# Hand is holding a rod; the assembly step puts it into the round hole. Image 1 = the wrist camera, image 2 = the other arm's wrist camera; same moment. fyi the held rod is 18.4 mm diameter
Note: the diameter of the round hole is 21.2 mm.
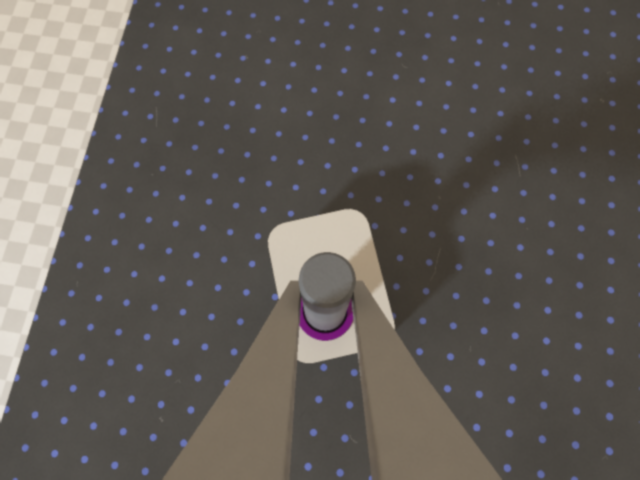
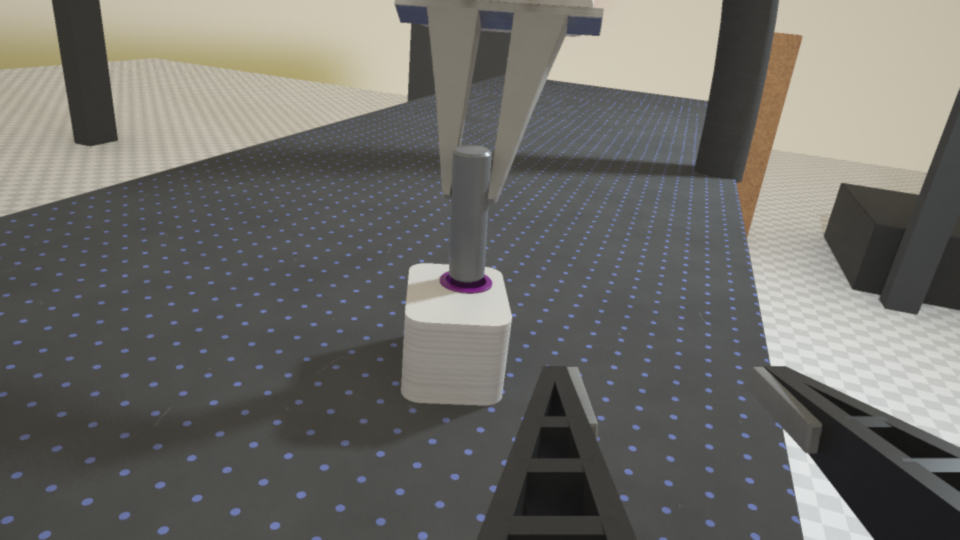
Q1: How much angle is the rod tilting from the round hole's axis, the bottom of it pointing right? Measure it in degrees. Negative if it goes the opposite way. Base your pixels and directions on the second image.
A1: +2
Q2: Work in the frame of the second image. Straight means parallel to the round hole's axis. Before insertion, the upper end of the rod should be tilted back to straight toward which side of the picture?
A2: Right
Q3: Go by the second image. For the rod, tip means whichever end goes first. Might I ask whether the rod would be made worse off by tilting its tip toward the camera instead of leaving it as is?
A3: No
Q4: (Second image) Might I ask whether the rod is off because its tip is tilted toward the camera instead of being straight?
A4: No
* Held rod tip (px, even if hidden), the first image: (325, 310)
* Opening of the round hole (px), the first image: (325, 310)
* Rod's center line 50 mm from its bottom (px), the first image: (326, 288)
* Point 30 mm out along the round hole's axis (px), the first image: (323, 302)
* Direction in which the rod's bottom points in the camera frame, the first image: [0.00, 0.30, 0.95]
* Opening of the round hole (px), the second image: (466, 279)
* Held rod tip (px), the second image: (466, 275)
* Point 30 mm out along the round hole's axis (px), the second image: (471, 225)
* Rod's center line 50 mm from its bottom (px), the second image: (470, 182)
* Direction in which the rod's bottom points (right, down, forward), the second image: [-0.05, 0.90, 0.44]
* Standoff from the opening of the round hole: 2 mm
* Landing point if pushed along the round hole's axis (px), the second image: (466, 279)
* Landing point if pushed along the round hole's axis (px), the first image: (325, 310)
